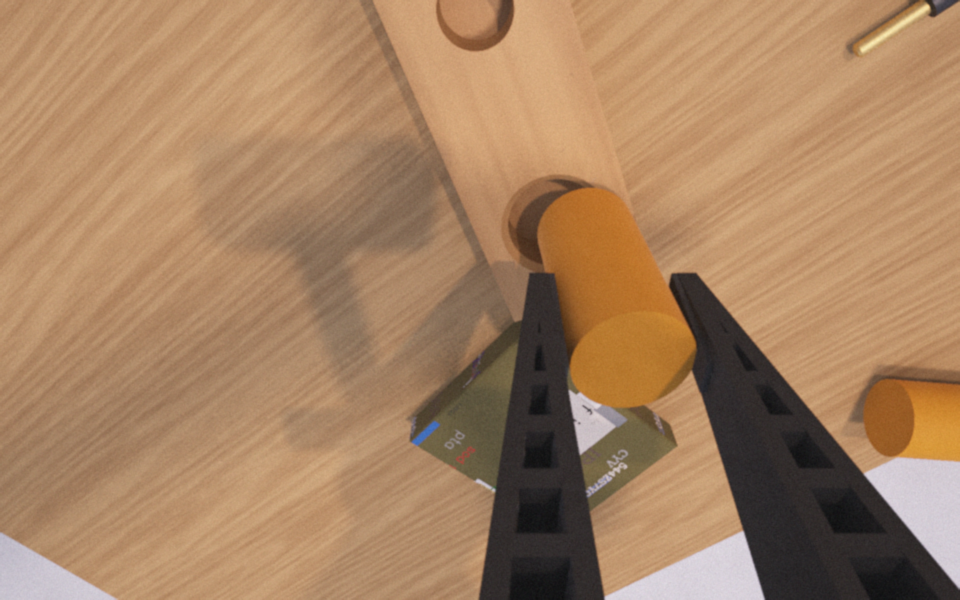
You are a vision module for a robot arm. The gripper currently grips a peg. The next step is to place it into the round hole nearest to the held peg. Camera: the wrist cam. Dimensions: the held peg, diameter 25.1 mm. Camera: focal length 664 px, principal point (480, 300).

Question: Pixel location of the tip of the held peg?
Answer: (585, 231)

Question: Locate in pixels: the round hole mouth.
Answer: (555, 226)

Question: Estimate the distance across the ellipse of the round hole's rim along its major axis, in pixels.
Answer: 96

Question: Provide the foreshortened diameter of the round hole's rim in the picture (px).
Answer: 85

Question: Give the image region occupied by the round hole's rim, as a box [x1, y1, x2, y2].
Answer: [508, 181, 602, 268]

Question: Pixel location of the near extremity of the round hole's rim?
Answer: (543, 183)

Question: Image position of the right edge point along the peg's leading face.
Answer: (631, 217)

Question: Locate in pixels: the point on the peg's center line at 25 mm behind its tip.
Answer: (604, 284)

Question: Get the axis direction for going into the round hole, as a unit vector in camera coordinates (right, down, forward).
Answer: [0.00, -0.51, 0.86]

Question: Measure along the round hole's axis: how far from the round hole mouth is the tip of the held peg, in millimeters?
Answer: 3.2 mm

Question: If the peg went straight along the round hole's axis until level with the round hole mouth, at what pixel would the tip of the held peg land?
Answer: (583, 226)

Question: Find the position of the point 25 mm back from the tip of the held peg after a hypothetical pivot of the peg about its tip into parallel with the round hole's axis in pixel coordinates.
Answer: (599, 277)

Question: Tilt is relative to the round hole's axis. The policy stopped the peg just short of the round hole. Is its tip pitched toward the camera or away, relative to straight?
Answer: Its tip is pitched toward the camera.

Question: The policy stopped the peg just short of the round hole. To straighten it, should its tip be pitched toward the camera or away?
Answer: Its tip should be pitched away from the camera.

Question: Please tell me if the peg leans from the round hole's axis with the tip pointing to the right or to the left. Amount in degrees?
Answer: 1° left
